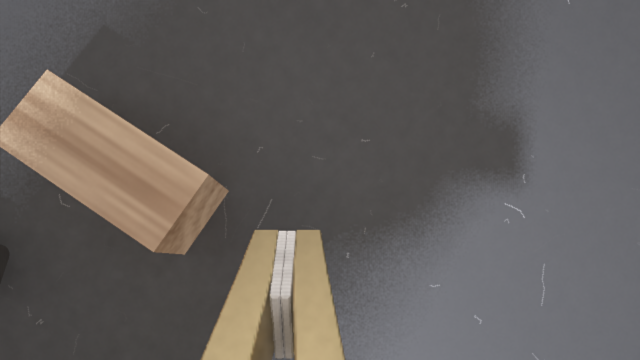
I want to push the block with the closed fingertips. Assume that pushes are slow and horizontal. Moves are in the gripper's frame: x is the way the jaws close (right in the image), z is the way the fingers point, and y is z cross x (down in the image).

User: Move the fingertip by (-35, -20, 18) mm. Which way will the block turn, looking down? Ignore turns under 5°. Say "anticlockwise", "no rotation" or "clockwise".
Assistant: anticlockwise

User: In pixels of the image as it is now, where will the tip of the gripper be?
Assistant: (180, 176)

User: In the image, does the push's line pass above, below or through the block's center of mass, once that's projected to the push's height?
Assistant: Above it
